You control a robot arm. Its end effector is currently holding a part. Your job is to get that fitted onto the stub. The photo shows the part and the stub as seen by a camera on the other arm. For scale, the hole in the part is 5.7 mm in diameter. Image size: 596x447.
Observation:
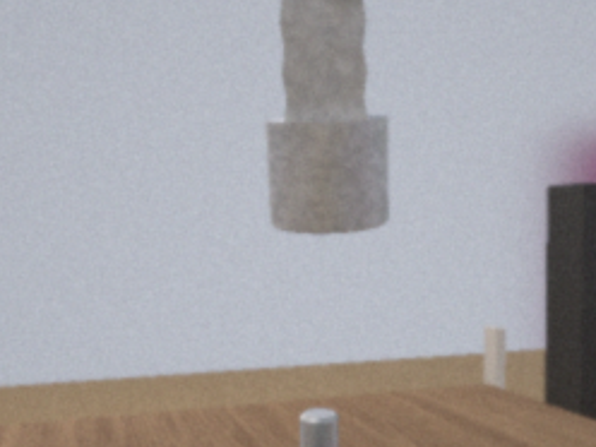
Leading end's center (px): (329, 221)
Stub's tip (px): (319, 413)
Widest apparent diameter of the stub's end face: 31 px
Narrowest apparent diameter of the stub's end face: 9 px
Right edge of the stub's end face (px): (335, 413)
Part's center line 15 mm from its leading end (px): (326, 105)
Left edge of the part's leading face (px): (270, 223)
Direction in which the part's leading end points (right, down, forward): [0.03, 0.97, 0.26]
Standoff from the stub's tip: 25.8 mm
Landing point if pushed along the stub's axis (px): (329, 411)
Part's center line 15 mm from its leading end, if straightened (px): (329, 106)

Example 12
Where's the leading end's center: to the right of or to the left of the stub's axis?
Right

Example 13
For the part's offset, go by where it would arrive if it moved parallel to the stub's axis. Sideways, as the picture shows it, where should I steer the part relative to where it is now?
Further left

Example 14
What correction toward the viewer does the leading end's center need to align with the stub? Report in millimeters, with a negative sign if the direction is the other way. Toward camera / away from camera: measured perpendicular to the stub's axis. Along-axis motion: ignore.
0.7

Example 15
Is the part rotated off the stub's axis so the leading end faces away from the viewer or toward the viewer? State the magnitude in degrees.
9° away

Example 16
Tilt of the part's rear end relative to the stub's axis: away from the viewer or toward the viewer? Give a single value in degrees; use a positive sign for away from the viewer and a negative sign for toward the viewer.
-9
